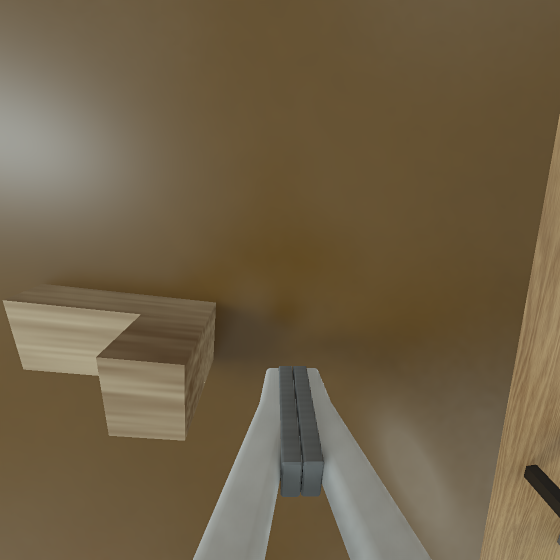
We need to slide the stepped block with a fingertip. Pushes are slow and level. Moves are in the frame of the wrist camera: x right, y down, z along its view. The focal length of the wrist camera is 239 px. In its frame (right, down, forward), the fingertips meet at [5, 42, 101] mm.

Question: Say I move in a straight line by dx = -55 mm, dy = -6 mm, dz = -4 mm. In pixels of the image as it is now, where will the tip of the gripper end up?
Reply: [156, 368]

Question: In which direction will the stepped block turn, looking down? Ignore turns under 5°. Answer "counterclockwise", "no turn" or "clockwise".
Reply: no turn

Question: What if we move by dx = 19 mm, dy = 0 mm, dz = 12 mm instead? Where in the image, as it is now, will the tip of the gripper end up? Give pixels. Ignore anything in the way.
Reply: [330, 368]

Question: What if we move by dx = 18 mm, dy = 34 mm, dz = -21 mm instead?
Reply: [350, 507]

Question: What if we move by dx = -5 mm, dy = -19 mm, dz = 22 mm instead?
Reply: [280, 325]

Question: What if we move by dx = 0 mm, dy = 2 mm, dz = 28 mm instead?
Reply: [289, 360]
